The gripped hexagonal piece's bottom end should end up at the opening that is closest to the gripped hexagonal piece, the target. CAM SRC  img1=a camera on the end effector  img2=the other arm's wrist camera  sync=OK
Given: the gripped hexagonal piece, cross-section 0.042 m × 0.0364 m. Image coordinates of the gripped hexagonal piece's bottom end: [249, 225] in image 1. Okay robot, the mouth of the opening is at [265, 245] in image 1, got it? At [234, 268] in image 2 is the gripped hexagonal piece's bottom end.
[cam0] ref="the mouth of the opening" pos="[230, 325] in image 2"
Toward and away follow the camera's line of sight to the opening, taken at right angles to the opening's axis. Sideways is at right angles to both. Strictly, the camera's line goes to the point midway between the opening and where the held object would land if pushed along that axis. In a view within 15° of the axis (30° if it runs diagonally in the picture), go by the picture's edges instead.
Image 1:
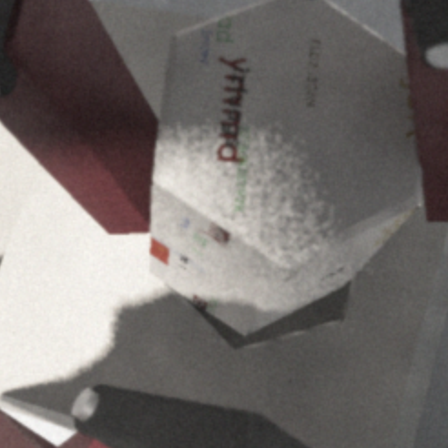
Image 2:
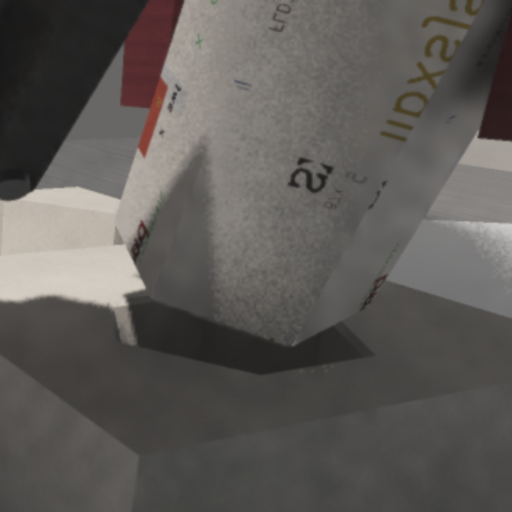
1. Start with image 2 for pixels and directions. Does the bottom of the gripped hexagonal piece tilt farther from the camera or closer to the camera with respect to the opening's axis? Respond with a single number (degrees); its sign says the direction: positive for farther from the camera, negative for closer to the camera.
17
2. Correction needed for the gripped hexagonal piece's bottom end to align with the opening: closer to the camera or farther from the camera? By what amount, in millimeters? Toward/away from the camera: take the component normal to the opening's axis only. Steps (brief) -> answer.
Image 2: bottom at [234, 268], opening at [230, 325]
Image 1: bottom at [249, 225], opening at [265, 245]
Let g be the gap along the axis, d the offset away from image 2's camera, and s the offset to the right in image 2
s ≈ -0.8 mm
In image 2 it looks 9.2 mm out along the axis: 0.96 g + 0.3 d = 9.2
In image 1 it looks 4.8 mm out along the axis: 0.43 g + 0.9 d + 0.03 s = 4.8
Solving: g = 9.3 mm, d = 0.9 mm
Final answer: closer, 0.9 mm
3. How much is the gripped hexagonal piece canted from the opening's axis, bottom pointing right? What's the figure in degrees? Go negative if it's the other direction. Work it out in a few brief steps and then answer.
Bottom at [234, 268]
30 mm back along its center line: [317, 88]
If it were straight, that would be at [268, 69]
The difference has a component of 51.1 px right
At about 7.52 px/mm, that's 51.1 / 7.52 = 6.8 mm
Its back end leans asin(6.8 / 30) = 13° that way, so its bottom points left
Final answer: -13
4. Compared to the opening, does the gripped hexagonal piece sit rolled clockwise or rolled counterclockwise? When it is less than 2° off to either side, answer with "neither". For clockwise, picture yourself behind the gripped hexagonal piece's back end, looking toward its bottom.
counterclockwise
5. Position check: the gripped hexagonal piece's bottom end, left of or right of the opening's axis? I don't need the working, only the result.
left
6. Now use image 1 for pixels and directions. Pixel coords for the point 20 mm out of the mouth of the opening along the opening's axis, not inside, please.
[242, 202]
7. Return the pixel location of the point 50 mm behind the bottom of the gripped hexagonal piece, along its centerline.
[291, 124]
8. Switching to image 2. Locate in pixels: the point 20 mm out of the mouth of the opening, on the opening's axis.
[251, 203]
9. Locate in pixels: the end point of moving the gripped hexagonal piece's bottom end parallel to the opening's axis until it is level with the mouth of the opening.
[225, 323]
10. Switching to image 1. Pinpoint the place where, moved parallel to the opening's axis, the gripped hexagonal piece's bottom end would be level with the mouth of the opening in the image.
[260, 244]
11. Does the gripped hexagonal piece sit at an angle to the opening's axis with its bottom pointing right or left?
left
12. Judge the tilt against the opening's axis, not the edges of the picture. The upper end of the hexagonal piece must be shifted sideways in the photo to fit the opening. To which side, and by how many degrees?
Left, 14°
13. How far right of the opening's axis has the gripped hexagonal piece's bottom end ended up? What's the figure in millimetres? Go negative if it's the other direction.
-0.8
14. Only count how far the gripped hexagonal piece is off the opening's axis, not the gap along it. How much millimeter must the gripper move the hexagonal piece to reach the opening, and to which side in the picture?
0.8 mm to the right
